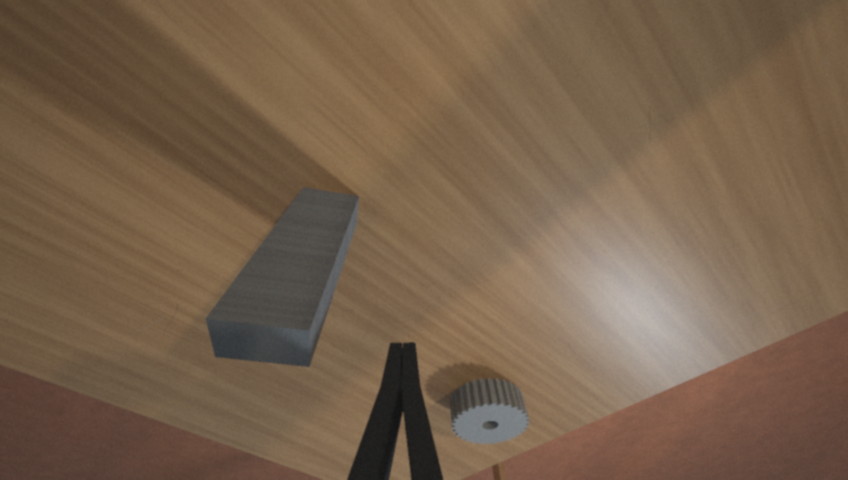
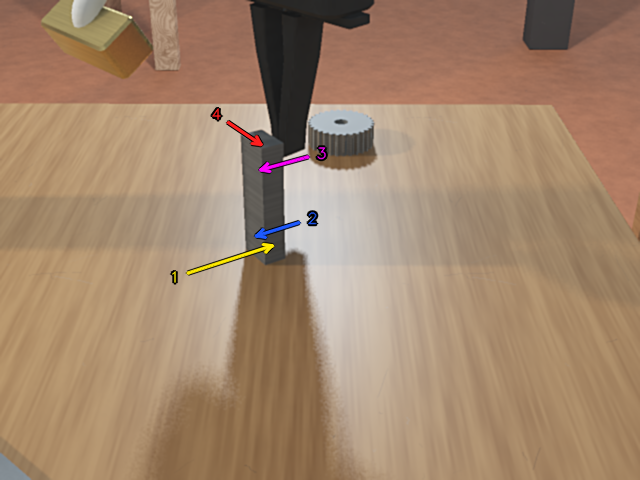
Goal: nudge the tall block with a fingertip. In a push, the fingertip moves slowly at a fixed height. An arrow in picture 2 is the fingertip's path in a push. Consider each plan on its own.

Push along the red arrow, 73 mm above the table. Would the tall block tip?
Yes

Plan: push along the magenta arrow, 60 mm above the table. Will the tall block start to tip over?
Yes
